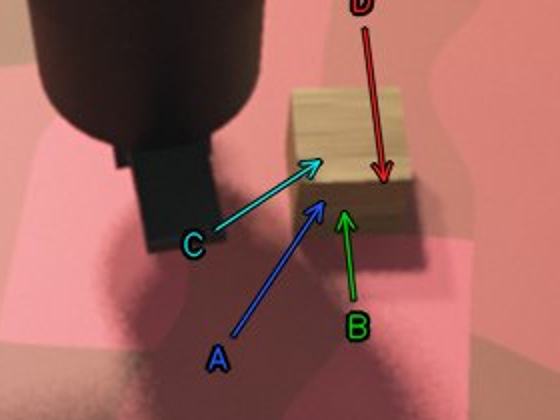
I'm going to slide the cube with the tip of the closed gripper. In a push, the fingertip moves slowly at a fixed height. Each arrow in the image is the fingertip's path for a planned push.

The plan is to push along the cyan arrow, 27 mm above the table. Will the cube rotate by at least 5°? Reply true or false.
true
